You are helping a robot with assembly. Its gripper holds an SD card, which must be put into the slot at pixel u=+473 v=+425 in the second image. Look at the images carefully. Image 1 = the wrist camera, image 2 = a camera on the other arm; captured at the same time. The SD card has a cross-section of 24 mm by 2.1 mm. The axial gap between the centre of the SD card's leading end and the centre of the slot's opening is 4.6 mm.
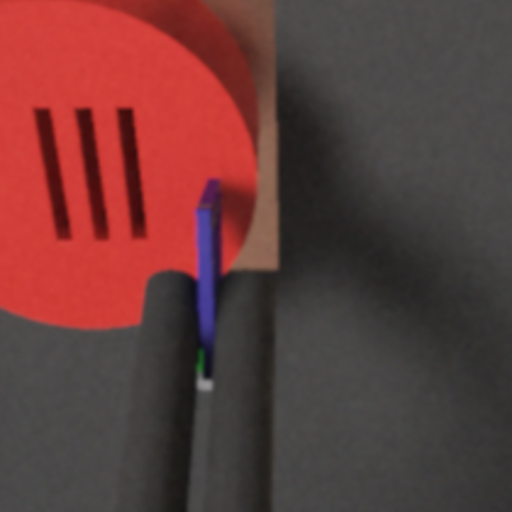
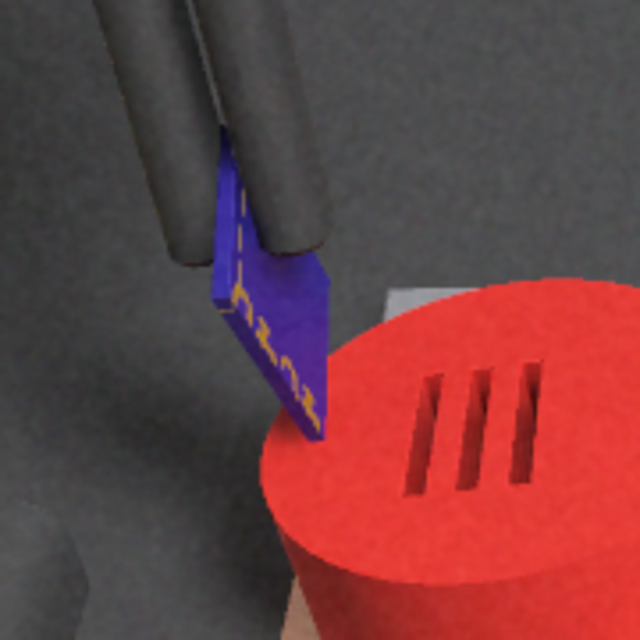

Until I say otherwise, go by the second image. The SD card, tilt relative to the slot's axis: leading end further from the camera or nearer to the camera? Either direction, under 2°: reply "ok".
Further
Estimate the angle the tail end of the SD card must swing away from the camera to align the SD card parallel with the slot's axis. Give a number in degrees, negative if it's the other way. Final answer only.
21
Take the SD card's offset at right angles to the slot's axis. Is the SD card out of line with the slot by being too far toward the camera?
No
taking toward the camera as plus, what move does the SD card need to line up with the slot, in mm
+16.3 mm
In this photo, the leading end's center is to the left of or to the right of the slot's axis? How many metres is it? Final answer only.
Left, 0.0157 m
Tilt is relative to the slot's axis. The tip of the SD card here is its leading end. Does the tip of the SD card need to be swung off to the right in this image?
No.
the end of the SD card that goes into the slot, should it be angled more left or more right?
left
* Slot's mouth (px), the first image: [93, 178]
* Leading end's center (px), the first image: [216, 250]
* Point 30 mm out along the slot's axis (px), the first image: [62, 285]
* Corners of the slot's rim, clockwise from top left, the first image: [75, 108], [92, 108], [111, 241], [95, 241]
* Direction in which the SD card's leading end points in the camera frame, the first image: [-0.03, -0.29, 0.96]
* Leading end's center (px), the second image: [320, 360]
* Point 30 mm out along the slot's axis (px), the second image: [413, 215]
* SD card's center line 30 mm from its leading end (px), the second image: [231, 218]
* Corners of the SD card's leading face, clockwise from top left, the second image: [314, 282], [330, 280], [326, 441], [309, 443]
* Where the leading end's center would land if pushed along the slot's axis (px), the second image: [330, 389]
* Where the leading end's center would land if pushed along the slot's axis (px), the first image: [218, 235]
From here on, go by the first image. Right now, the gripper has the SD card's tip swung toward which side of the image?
Right
